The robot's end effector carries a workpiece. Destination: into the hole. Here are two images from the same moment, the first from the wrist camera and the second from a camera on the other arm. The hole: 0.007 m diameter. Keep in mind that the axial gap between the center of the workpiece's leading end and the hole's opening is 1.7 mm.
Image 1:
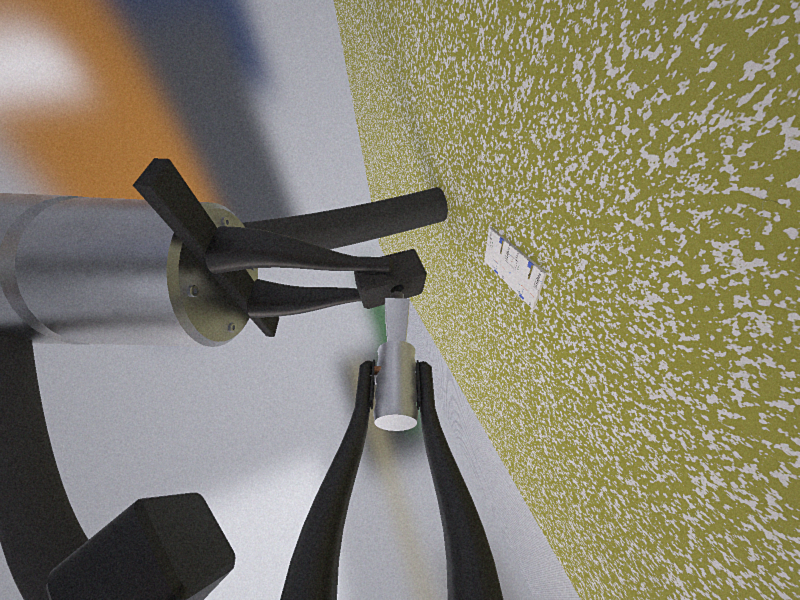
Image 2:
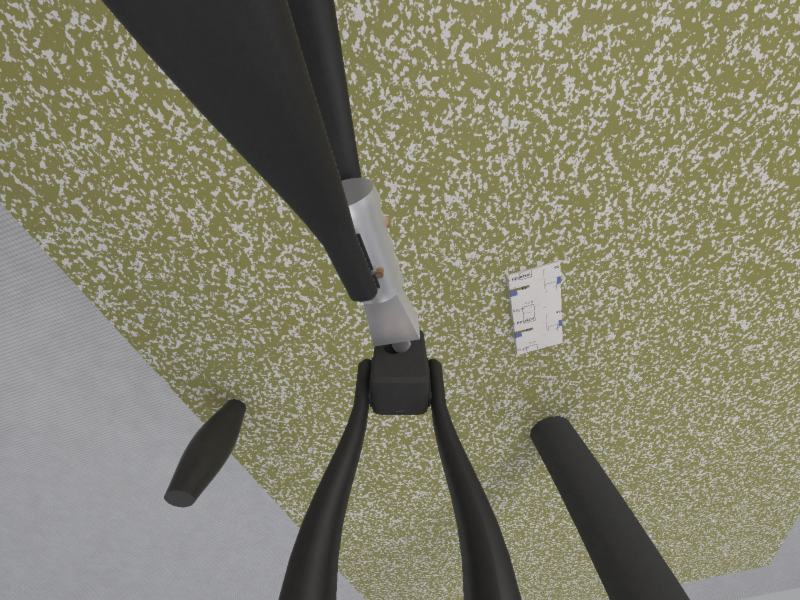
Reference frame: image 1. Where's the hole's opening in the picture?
(397, 289)
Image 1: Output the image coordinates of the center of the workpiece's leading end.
(397, 295)
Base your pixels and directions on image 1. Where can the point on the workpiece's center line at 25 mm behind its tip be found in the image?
(396, 336)
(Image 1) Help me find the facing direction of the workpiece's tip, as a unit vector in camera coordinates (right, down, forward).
[0.00, -0.72, 0.70]
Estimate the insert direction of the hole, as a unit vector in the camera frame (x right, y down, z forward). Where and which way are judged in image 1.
[-0.34, -0.81, 0.48]
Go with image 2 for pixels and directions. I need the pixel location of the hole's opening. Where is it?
(393, 348)
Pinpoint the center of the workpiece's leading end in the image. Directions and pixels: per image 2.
(401, 345)
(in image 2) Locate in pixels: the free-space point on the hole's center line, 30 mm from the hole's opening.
(392, 275)
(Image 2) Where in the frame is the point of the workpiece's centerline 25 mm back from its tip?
(384, 301)
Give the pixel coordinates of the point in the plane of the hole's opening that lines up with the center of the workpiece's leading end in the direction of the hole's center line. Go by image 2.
(401, 349)
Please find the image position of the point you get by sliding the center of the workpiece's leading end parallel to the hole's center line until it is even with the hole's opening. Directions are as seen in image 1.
(396, 293)
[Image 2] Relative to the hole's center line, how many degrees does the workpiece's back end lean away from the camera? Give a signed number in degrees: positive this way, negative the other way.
-20
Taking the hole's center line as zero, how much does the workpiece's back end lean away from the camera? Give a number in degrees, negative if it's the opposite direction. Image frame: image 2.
-20
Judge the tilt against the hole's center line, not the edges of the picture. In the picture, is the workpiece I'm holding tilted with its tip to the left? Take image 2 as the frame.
No
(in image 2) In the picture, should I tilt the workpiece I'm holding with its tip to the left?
Yes
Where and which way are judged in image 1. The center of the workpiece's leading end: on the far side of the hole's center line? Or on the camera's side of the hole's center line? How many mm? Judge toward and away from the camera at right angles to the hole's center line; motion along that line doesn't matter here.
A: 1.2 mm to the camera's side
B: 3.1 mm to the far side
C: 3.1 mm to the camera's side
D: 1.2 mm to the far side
B
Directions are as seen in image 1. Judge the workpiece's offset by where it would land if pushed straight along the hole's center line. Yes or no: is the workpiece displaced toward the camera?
No
